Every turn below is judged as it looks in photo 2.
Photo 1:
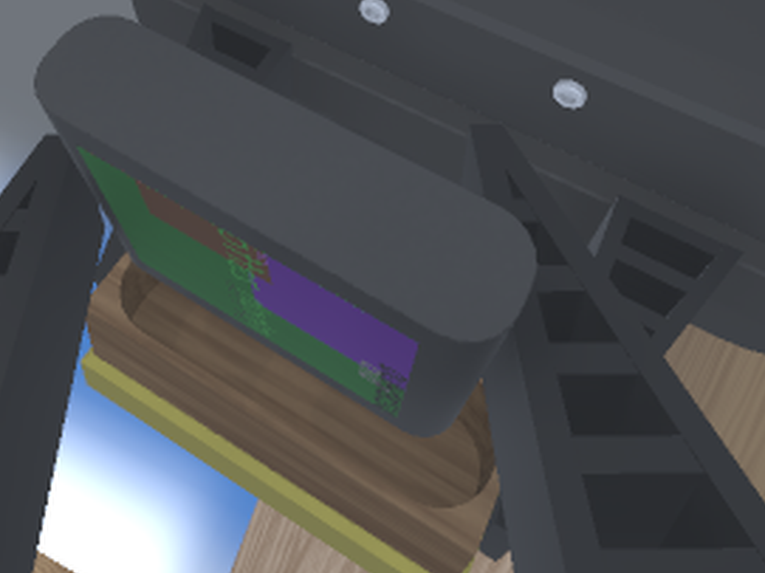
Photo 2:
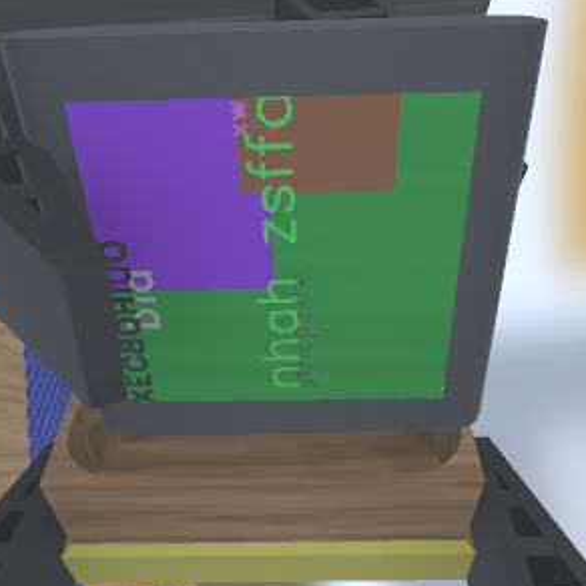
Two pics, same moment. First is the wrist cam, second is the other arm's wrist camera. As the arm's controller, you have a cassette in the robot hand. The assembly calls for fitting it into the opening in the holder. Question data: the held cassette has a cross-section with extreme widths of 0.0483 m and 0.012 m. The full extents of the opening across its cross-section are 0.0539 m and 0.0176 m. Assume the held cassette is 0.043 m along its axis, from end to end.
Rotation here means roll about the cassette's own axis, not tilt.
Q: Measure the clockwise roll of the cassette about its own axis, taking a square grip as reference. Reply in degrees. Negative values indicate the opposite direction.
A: 31
